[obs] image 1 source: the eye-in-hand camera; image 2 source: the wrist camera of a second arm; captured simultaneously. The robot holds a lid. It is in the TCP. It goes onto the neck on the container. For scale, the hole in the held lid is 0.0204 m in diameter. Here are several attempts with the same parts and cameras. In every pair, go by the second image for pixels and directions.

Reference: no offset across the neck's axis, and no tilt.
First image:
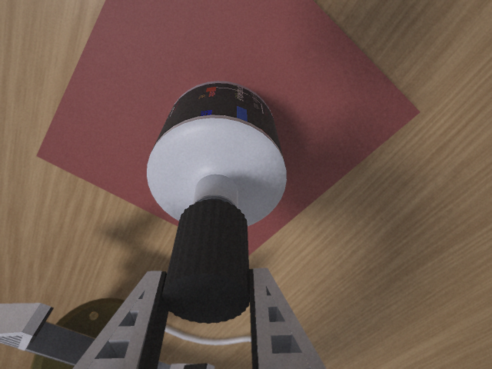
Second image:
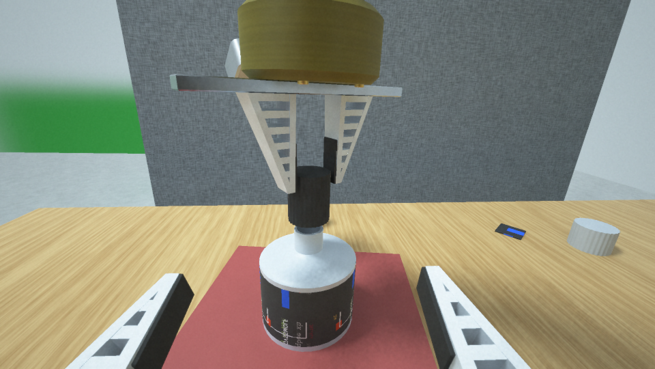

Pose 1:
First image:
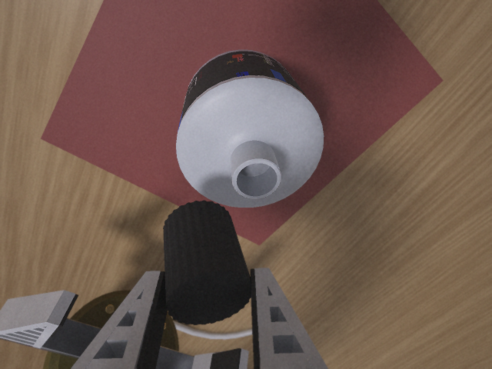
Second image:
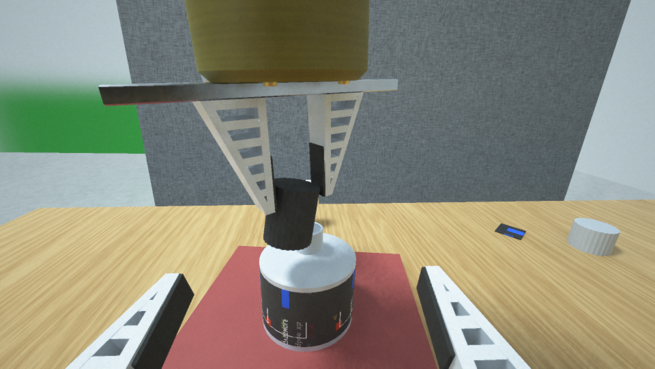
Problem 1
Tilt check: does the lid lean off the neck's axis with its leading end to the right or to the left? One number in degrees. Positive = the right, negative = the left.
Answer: -8

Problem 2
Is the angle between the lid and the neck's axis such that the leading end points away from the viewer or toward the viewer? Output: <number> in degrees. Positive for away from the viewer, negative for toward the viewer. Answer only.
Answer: -5

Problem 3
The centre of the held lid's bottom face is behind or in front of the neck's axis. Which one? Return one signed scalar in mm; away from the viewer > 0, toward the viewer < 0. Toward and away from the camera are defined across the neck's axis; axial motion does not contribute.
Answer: -25.0

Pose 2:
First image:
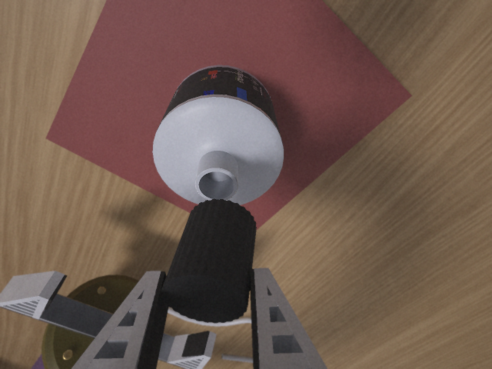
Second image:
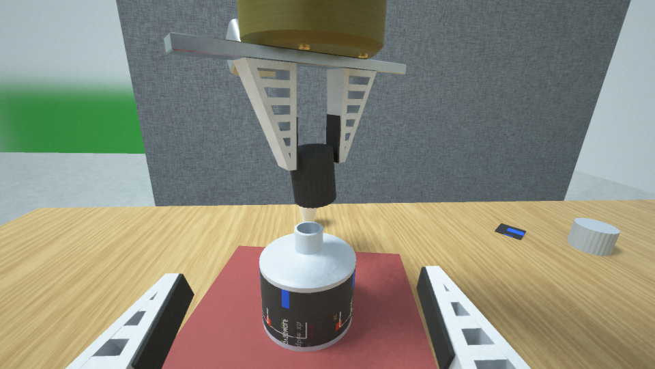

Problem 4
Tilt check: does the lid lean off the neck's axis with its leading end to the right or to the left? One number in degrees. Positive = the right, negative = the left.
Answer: 6

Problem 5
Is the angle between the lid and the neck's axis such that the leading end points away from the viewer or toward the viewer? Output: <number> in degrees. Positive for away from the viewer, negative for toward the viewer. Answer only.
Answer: 5

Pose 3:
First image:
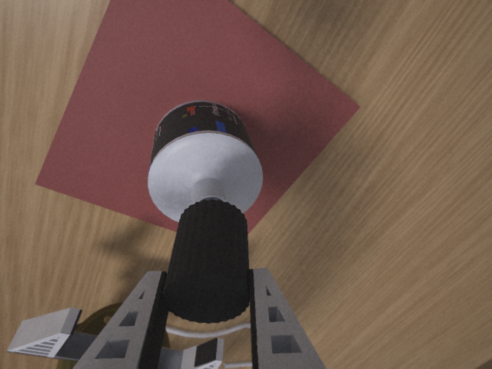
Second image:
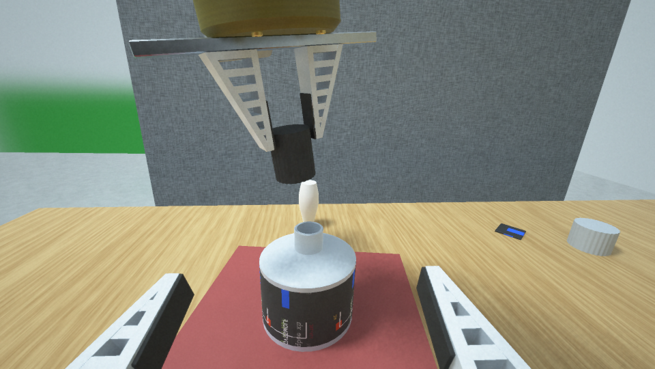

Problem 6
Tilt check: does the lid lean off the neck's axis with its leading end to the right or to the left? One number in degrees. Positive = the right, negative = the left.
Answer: 8

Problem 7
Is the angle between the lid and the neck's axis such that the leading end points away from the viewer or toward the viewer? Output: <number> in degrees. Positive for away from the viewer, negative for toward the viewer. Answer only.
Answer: 5

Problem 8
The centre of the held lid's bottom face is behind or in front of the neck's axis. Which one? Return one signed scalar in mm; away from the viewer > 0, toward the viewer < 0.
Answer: 15.8
